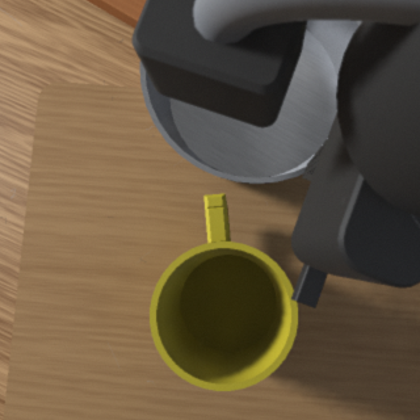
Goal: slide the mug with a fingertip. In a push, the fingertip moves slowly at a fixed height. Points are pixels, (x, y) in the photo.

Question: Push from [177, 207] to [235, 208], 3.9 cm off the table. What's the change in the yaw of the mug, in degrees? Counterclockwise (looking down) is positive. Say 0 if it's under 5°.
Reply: -24
